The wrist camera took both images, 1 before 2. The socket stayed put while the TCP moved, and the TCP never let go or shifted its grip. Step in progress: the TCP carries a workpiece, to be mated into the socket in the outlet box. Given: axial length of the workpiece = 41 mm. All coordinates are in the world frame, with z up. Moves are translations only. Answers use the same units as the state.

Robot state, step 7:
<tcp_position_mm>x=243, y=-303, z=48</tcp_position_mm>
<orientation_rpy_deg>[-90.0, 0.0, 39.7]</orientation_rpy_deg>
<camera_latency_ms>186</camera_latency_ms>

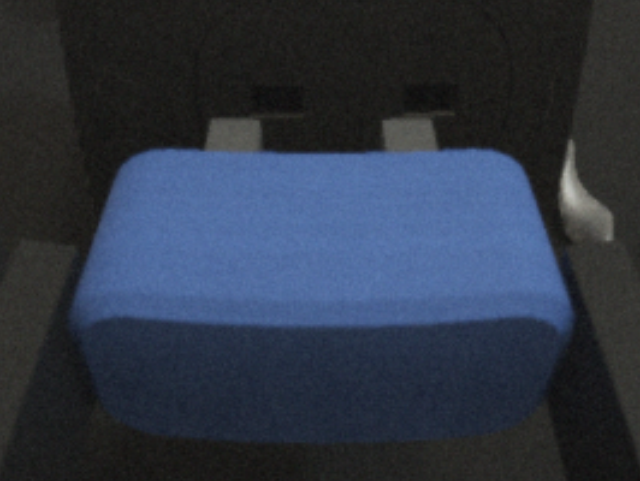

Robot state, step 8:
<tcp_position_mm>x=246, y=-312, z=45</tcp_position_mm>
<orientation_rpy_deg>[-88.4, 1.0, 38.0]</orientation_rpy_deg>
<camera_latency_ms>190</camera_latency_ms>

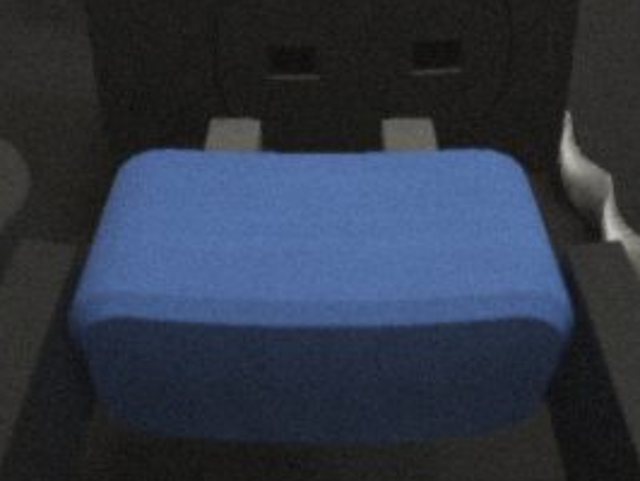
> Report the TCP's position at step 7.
x=243, y=-303, z=48

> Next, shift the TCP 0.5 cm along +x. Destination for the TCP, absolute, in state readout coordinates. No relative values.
x=251, y=-312, z=45
